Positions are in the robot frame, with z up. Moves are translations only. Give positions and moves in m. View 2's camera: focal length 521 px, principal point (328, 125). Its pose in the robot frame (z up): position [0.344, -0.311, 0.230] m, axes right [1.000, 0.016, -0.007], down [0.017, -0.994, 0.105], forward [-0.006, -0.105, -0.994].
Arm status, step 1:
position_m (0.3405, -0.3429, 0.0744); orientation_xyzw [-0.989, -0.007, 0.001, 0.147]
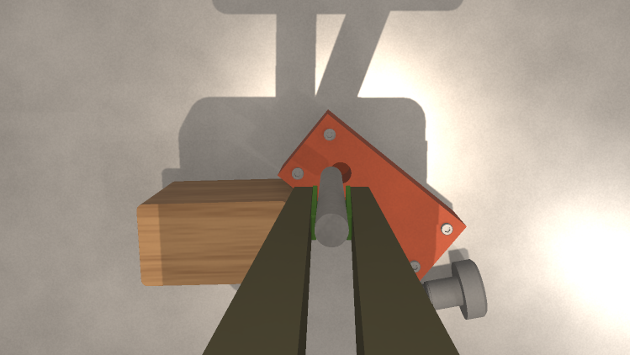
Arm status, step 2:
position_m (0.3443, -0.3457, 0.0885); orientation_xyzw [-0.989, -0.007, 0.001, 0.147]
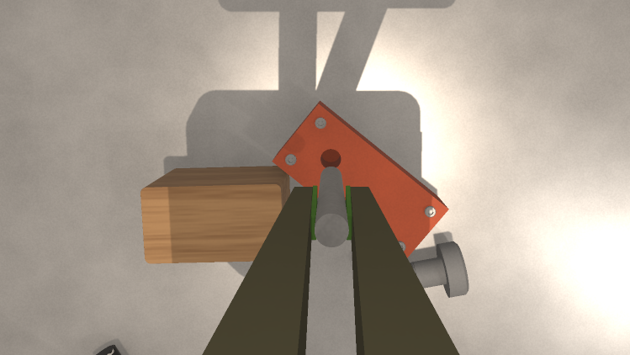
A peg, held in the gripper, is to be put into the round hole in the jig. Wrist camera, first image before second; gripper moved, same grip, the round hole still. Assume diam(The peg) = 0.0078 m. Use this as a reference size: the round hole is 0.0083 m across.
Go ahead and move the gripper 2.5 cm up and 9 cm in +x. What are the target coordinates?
(0.4343, -0.3457, 0.1135)
